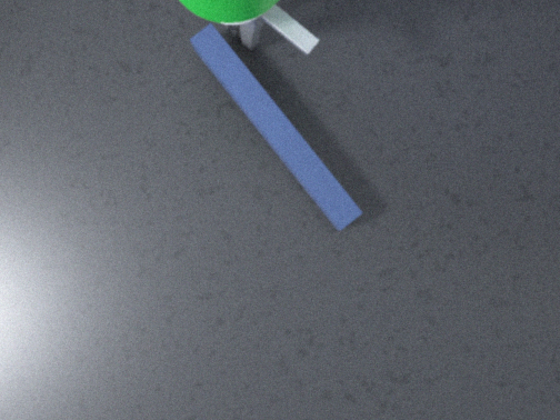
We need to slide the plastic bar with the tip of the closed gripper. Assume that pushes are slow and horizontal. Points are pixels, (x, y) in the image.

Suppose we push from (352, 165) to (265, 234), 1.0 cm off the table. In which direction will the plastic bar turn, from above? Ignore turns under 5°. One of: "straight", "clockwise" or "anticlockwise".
clockwise
